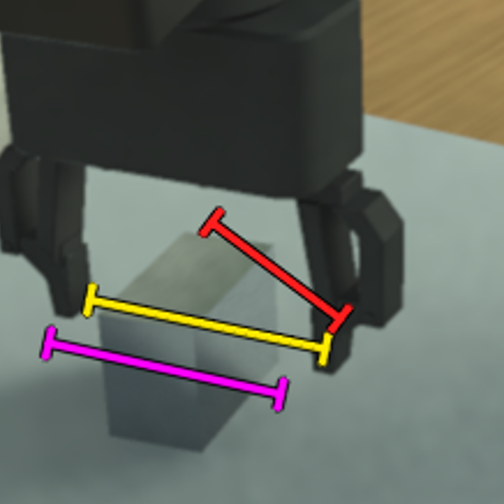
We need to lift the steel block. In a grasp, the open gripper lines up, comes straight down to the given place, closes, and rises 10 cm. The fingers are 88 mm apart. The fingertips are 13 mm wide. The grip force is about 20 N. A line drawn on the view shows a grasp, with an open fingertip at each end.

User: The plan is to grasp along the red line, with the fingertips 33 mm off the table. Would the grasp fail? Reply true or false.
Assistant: true
